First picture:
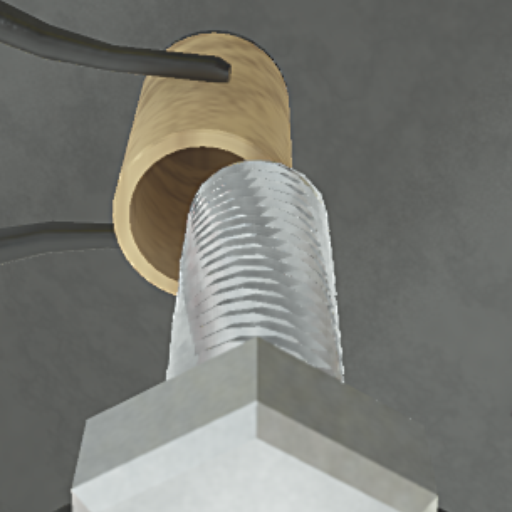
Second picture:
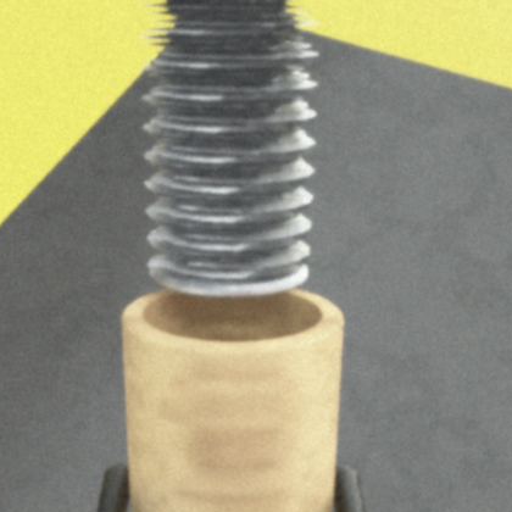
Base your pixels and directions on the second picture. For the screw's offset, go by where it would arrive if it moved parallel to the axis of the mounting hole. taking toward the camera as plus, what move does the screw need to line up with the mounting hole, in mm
+8 mm
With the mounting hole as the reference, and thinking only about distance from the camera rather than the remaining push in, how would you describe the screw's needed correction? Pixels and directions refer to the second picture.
Closer to the camera
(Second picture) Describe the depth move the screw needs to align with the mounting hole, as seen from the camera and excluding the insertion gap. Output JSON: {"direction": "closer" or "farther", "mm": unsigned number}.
{"direction": "closer", "mm": 8}
